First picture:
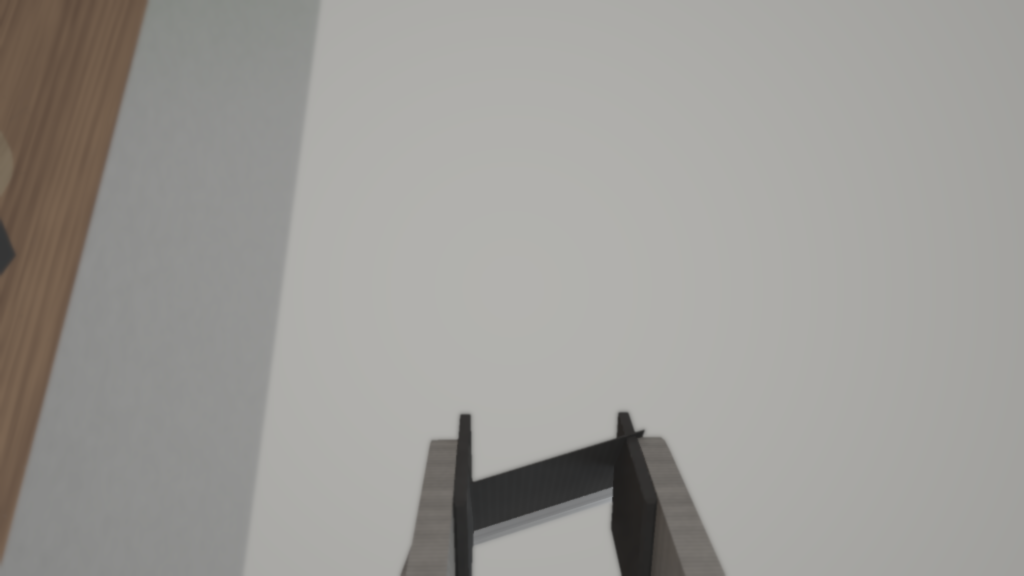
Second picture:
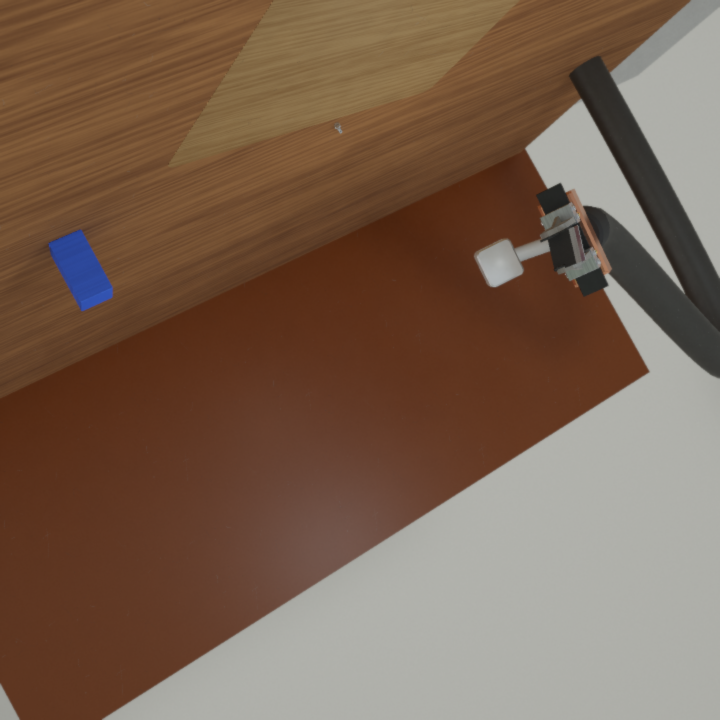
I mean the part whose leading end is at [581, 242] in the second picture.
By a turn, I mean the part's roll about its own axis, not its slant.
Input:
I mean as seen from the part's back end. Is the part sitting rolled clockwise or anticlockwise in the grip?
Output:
anticlockwise
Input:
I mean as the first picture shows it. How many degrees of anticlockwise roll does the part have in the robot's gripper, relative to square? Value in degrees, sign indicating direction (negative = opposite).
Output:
+17
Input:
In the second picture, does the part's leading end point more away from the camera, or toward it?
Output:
toward
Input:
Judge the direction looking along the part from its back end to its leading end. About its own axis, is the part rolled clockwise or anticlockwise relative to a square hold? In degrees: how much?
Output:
anticlockwise, 17°
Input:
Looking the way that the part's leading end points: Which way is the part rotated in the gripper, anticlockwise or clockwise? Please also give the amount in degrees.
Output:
anticlockwise, 17°
